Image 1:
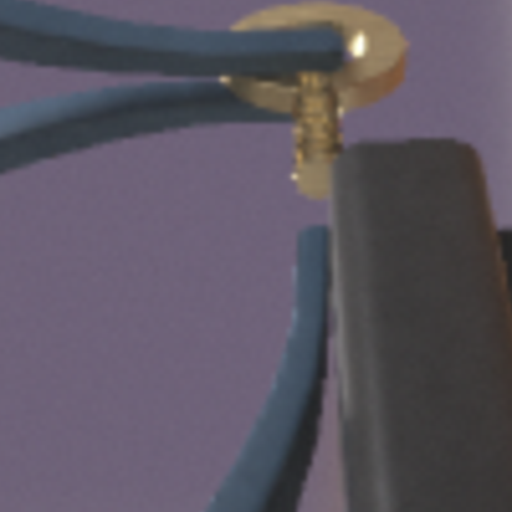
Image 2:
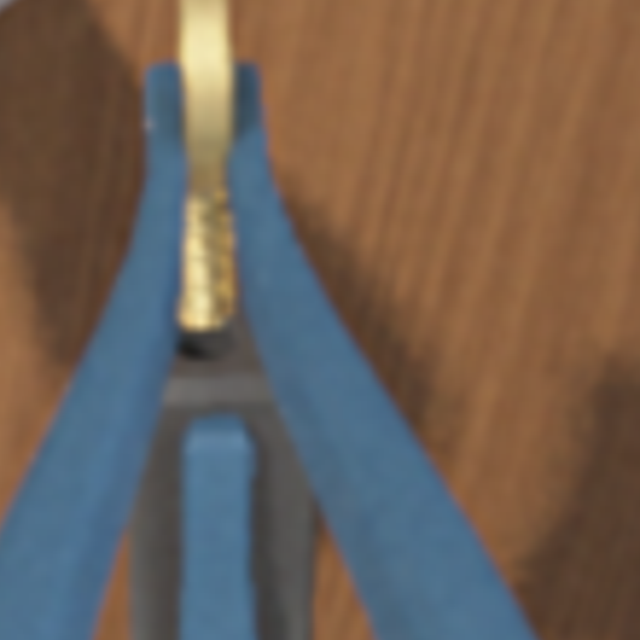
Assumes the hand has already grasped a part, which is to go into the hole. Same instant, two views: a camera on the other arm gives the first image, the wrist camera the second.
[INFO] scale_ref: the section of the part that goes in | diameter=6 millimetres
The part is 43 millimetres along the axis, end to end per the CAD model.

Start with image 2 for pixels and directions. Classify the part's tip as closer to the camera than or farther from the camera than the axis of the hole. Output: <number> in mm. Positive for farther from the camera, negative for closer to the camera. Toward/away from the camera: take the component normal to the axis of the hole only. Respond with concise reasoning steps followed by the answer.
Image 2: leading end at (202, 308), hole at (201, 335)
Image 1: leading end at (320, 179), hole at (404, 232)
Let g be the gap along the axis, d the offset away from image 2's camera, and s the offset to the right in image 2
s ≈ 0.1 mm
In image 2 it looks 2.8 mm out along the axis: 0.74 g + 0.67 d = 2.8
In image 1 it looks -9.2 mm across the axis (right is positive): 1.0 d + 0.08 s = -9.2
Solving: g = 12.1 mm, d = -9.2 mm
So: -9.2
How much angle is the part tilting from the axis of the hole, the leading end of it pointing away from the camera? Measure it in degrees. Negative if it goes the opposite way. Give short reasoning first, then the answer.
Leading end at (202, 308)
30 mm back along its center line: (203, 65)
If it were straight, that would be at (203, 65)
The difference has a component of 0.0 px closer to the camera
At about 5.99 px/mm, that's 0.0 / 5.99 = 0.0 mm
Its tail end leans asin(0.0 / 30) = 0° that way
So: 0
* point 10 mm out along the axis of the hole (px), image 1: (399, 184)
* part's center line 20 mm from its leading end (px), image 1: (315, 95)
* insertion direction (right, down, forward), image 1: [-0.02, 0.57, -0.82]
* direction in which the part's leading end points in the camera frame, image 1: [-0.02, 0.57, -0.82]
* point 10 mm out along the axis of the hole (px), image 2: (202, 264)
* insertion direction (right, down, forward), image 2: [0.05, 0.83, 0.56]
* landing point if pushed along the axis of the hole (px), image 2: (202, 394)
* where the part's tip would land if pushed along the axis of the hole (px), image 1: (323, 236)
